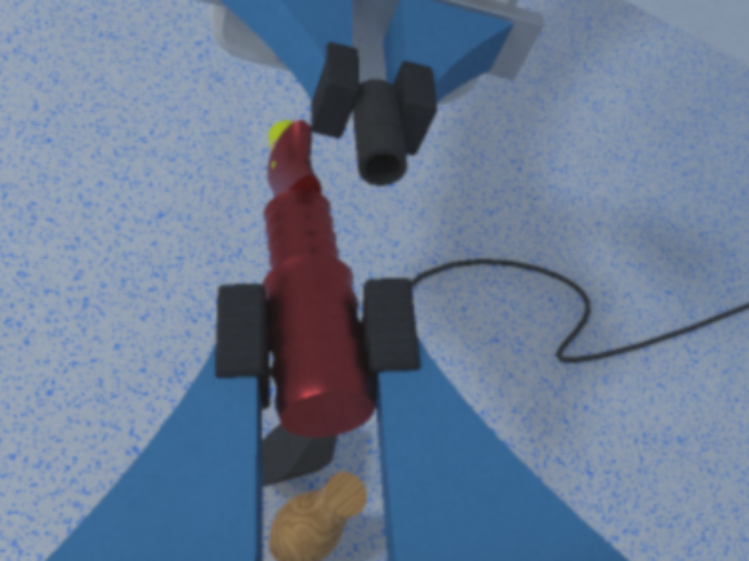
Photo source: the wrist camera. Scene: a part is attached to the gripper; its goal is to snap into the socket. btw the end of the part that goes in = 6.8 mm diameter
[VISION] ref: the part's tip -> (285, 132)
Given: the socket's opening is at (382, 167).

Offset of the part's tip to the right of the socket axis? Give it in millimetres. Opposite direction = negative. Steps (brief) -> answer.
Tip at (285, 132), socket at (382, 167)
Gap along the axis ≈ 0.9 mm
Pushed straight in, it lands at (285, 129)
Its miss has a component of 94.3 px to the left
Scale that way ≈ 5.07 px/mm
Offset = 94.3 / 5.07 = 18.6 mm
So: -18.6
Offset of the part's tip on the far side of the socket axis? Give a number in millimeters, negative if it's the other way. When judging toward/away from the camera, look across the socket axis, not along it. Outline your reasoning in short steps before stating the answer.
Tip at (285, 132), socket at (382, 167)
Gap along the axis ≈ 0.9 mm
Pushed straight in, it lands at (285, 129)
Its miss has a component of 45.5 px nearer to the camera
Scale that way ≈ 3.9 px/mm
Offset = 45.5 / 3.9 = 11.7 mm
So: -11.7
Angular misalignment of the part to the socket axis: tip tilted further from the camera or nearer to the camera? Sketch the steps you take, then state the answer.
If it were straight, the part would be seen about 39° from end-on
It's seen about 43° from end-on
Its tail end leans 43 - 39 = 4° further from the camera, so its tip points nearer to the camera
So: nearer
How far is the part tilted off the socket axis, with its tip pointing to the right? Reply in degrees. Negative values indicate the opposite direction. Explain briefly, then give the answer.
Tip at (285, 132)
50 mm back along its center line: (318, 354)
If it were straight, that would be at (287, 344)
The difference has a component of 29.2 px to the right
At about 6.54 px/mm, that's 29.2 / 6.54 = 4.5 mm
Its tail end leans asin(4.5 / 50) = 5° that way, so its tip points to the left
So: -5
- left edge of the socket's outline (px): (364, 169)
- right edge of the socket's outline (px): (400, 166)
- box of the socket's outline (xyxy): [364, 154, 400, 181]
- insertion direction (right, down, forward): [-0.03, -0.75, 0.66]
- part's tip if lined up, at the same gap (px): (383, 170)
